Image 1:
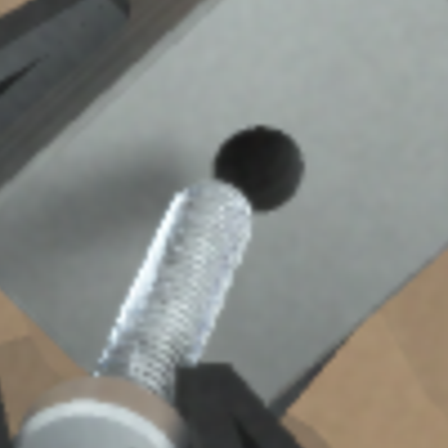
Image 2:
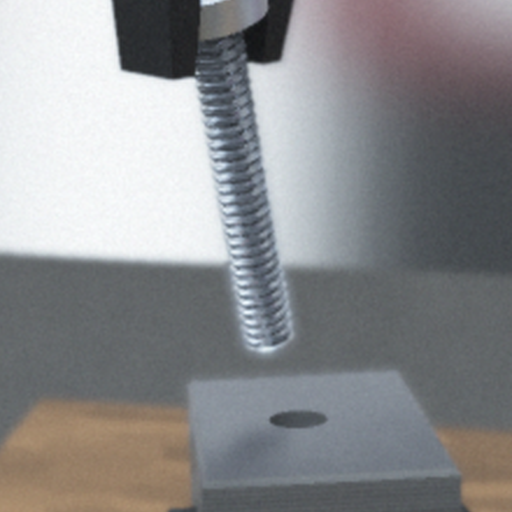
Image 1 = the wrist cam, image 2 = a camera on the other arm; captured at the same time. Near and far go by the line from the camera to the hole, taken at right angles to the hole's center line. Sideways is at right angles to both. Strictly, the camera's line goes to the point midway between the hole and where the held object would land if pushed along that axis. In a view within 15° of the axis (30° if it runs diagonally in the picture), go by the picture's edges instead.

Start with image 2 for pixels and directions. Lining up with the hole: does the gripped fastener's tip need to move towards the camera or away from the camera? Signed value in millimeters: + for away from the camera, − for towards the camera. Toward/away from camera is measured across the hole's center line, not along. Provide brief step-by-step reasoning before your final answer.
Image 2: tip at [268, 339], hole at [298, 419]
Image 1: tip at [212, 216], hole at [257, 170]
Let g be the gap along the axis, d the offset away from image 2's camera, and s the offset to the right in image 2
s ≈ -3.2 mm
In image 2 it looks 9.0 mm out along the axis: 0.95 g + 0.3 d = 9.0
In image 1 it looks -4.4 mm across the axis (right is positive): 0.99 d + 0.15 s = -4.4
Solving: g = 10.7 mm, d = -4.0 mm
Final answer: 4.0
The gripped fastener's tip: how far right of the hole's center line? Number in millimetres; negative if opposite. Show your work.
Tip at [268, 339], hole at [298, 419]
Gap along the axis ≈ 10.7 mm
Pushed straight in, it lands at [270, 430]
Its miss has a component of 27.8 px left
Scale that way ≈ 8.68 px/mm
Offset = 27.8 / 8.68 = 3.2 mm
Final answer: -3.2
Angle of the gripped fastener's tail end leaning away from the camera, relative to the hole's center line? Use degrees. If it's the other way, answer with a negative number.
-18
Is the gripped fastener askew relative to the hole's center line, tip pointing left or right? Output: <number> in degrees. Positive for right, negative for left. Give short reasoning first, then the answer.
Tip at [268, 339]
30 mm back along its center line: [224, 91]
If it were straight, that would be at [262, 64]
The difference has a component of 37.0 px left
At about 9.69 px/mm, that's 37.0 / 9.69 = 3.8 mm
Its tail end leans asin(3.8 / 30) = 7° that way, so its tip points right
Final answer: 7
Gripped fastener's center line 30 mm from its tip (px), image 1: [131, 402]
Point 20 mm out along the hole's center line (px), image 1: [308, 258]
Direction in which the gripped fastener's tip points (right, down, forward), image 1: [0.33, -0.42, 0.85]
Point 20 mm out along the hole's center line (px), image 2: [295, 249]
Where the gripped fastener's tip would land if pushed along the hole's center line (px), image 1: [189, 171]
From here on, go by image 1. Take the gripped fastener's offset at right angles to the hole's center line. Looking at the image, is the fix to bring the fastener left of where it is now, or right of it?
The fix is to bring it right.
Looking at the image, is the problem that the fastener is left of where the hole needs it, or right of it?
It's left of it.
